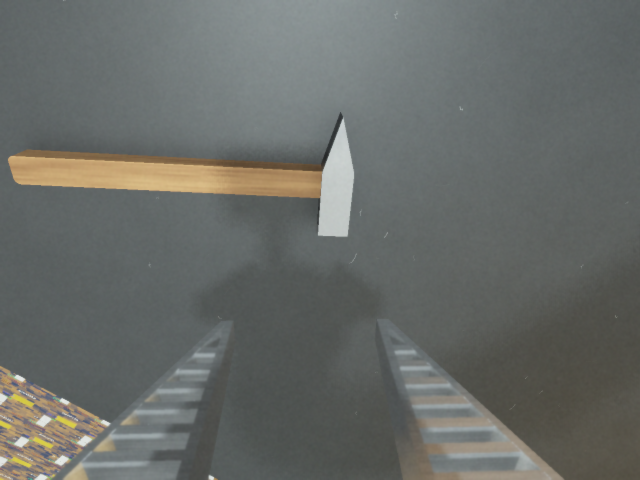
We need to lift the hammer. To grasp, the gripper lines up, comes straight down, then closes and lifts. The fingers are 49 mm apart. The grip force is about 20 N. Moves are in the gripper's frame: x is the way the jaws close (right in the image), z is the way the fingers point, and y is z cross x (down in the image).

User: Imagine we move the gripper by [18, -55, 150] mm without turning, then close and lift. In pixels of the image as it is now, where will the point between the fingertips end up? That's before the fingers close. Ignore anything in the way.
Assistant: [334, 99]

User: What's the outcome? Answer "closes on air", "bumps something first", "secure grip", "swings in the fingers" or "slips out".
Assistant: closes on air

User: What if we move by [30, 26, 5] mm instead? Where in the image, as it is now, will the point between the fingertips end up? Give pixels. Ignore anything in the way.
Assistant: [381, 372]

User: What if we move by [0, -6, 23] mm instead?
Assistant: [305, 278]

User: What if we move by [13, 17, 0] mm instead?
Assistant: [341, 365]

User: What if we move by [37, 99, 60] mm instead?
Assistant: [367, 389]

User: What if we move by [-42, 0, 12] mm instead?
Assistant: [193, 309]

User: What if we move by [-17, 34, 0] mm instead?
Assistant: [261, 399]

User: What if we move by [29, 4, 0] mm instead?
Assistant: [386, 338]
